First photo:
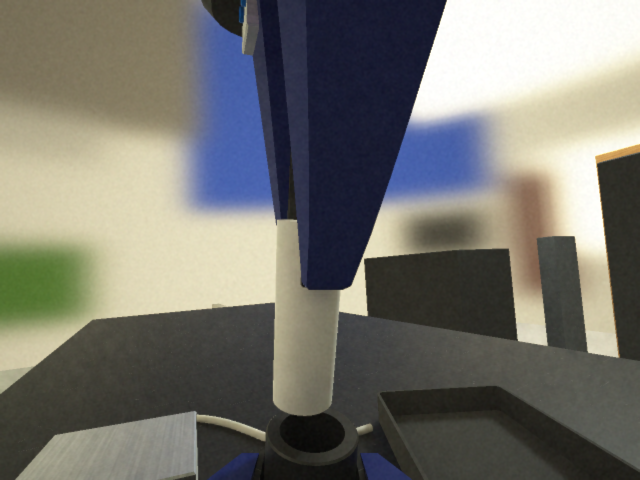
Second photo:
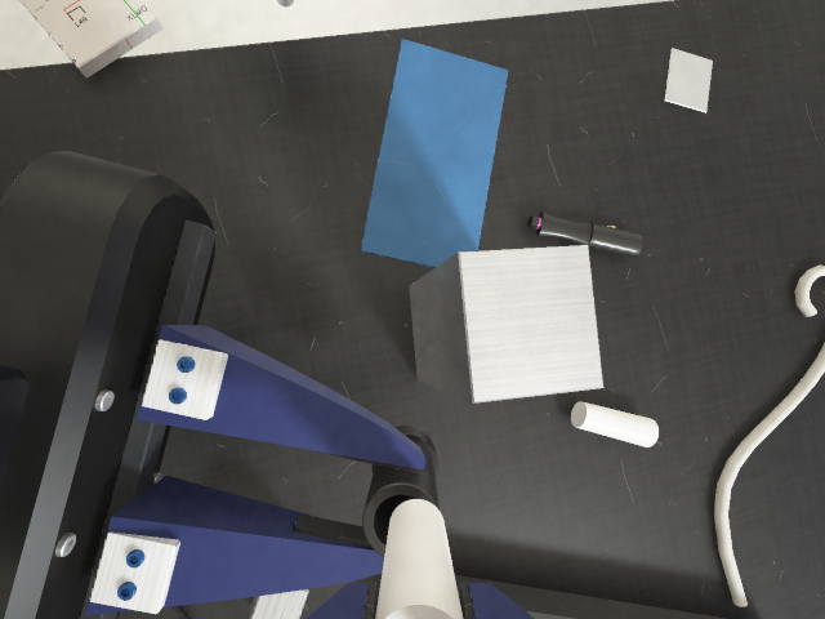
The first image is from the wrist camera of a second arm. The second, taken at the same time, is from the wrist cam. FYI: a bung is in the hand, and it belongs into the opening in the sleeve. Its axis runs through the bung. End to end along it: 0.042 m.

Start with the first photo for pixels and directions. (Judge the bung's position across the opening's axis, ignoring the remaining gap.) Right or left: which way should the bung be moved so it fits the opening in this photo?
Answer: right
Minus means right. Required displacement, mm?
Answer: -2.7 mm
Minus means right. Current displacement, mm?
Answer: 2.7 mm
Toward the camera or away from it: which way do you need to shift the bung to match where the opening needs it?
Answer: Toward
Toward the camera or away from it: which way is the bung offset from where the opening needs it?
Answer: Away
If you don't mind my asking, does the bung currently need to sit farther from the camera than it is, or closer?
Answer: closer
